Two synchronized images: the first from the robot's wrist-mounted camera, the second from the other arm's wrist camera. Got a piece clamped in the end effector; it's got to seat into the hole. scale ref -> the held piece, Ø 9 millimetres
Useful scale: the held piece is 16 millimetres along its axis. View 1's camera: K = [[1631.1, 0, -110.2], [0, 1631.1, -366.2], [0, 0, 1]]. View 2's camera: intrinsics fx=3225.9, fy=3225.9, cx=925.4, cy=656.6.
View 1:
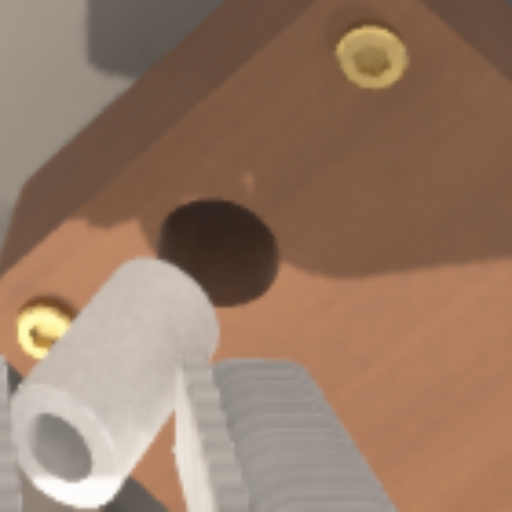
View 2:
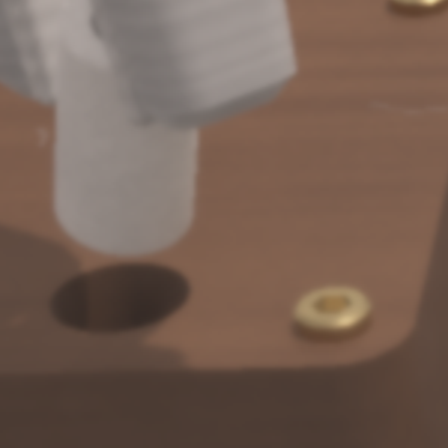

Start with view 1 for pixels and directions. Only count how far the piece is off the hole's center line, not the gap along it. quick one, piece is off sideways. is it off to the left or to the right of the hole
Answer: to the left
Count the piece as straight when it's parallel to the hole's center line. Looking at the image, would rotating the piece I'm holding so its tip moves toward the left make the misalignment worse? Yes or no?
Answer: No
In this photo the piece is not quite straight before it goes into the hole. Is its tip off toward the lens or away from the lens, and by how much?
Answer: Toward the lens, 3°
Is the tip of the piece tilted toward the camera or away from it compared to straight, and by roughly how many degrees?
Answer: Toward the camera, 3°
